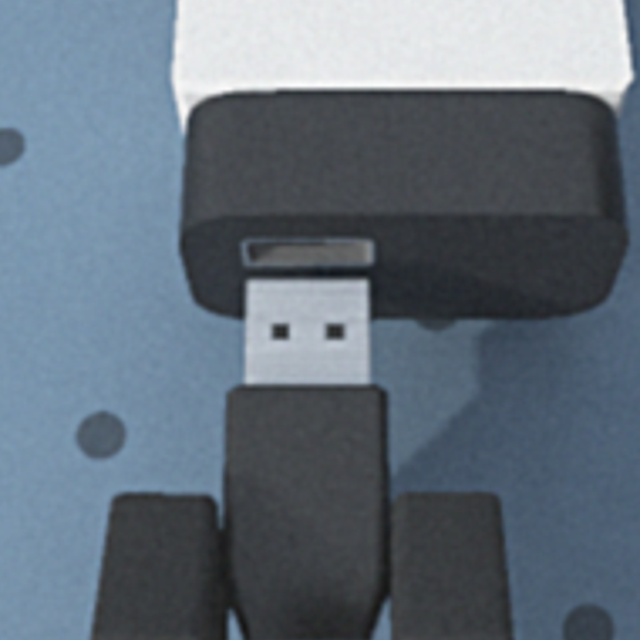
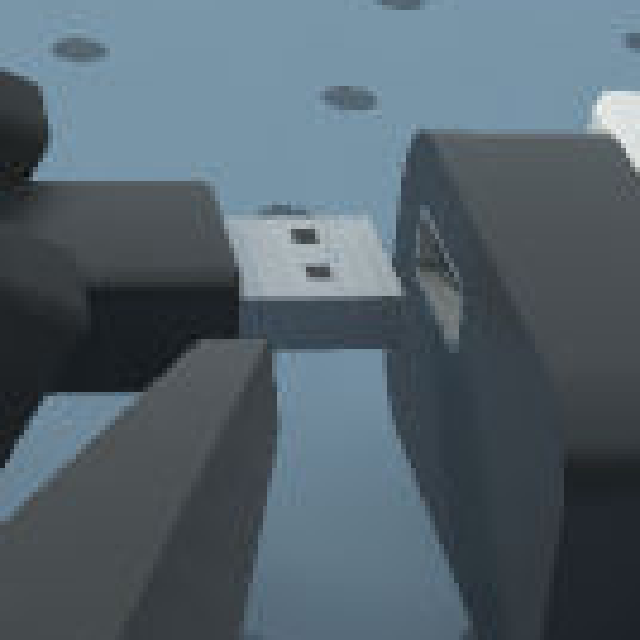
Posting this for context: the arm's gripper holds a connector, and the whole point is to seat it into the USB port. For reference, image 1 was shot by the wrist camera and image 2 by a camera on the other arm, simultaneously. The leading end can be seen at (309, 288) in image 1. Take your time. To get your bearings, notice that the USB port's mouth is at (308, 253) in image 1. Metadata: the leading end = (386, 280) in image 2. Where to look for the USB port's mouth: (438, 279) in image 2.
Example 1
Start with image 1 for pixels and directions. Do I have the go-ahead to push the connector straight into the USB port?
Yes. It's lined up and straight, so slide it straight in.
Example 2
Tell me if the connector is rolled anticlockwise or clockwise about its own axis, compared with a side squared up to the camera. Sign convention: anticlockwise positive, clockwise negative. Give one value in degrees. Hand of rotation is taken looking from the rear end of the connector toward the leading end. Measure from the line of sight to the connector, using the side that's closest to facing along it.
2
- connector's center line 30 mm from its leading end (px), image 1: (307, 582)
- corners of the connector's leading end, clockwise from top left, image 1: (247, 279), (369, 278), (368, 297), (250, 298)
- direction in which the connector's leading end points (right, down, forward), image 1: [-0.01, -0.91, 0.41]
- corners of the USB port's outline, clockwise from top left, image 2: (423, 208), (462, 292), (454, 353), (415, 267)
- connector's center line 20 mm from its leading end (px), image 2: (108, 284)
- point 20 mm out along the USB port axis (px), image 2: (164, 283)
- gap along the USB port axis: 4 mm
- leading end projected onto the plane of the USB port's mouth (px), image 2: (438, 279)
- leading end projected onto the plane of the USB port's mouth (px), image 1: (309, 253)
